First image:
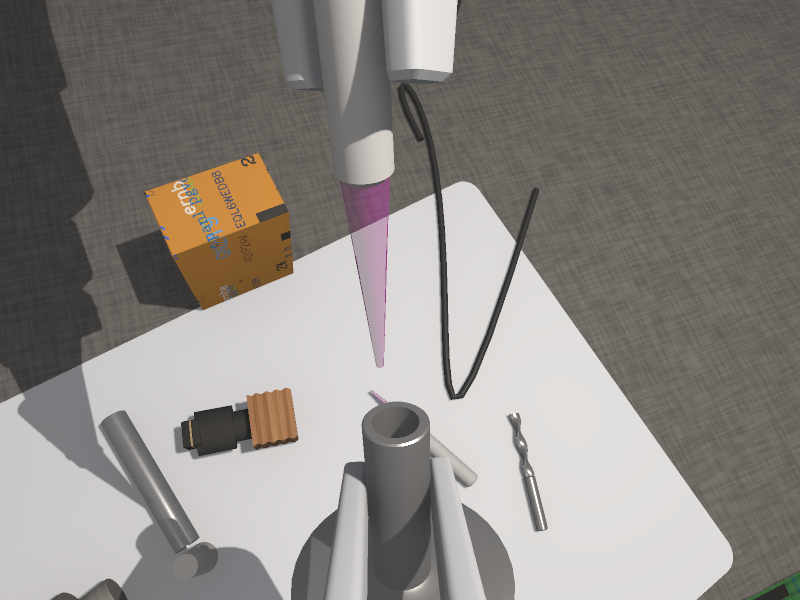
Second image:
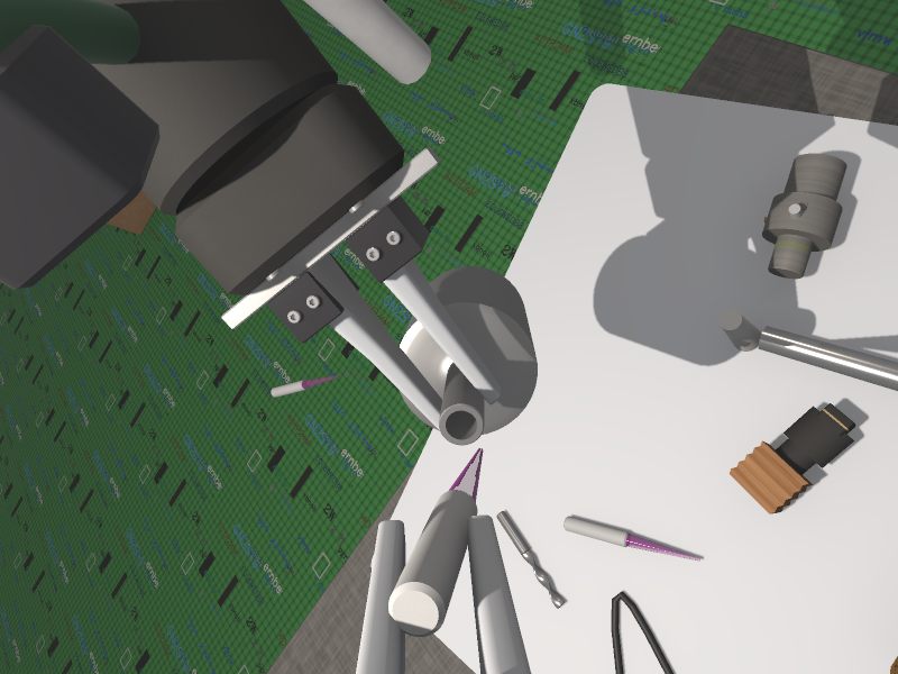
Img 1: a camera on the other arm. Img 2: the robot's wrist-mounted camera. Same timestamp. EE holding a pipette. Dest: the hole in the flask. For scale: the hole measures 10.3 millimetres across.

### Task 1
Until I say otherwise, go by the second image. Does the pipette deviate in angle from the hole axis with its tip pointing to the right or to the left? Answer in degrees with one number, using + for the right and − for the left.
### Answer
7
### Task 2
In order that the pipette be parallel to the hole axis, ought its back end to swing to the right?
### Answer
Yes
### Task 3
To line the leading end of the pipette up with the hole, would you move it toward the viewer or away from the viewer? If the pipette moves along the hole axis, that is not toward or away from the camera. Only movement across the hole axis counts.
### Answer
Toward
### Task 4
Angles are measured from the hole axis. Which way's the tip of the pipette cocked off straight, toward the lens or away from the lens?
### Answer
Away
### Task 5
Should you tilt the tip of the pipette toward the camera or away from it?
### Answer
toward
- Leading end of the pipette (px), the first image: x=380, y=365
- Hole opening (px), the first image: x=395, y=421
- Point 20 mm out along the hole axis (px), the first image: x=392, y=342
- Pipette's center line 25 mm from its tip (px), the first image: x=372, y=272
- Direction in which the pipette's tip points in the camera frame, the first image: [0.03, 0.77, 0.64]
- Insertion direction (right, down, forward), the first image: [0.03, 0.88, 0.47]
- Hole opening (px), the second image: x=461, y=425
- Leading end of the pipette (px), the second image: x=480, y=450
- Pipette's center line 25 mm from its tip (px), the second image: x=469, y=478
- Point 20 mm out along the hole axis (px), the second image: x=458, y=454
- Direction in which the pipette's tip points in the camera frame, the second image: [0.17, -0.13, 0.98]
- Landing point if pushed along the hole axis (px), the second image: x=480, y=435
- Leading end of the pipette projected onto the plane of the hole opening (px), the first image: x=382, y=402
